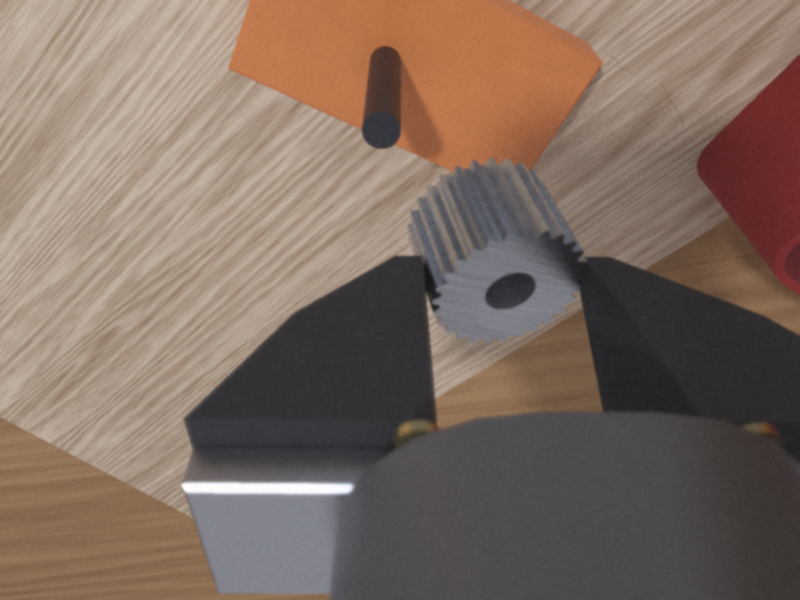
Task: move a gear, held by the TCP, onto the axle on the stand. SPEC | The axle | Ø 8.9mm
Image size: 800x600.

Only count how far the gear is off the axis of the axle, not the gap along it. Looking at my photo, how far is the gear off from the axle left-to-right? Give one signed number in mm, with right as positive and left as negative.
+19 mm
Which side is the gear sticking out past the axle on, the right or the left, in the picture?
right
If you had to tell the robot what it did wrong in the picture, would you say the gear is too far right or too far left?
I'd say it's too far right.
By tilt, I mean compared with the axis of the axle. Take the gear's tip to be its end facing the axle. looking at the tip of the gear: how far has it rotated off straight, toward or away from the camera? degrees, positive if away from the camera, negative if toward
-11°
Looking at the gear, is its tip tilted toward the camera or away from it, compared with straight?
toward
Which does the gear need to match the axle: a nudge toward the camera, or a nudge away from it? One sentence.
It needs a nudge toward the camera.
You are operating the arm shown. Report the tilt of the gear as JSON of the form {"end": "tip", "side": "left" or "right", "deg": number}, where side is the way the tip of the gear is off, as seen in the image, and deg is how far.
{"end": "tip", "side": "left", "deg": 11}
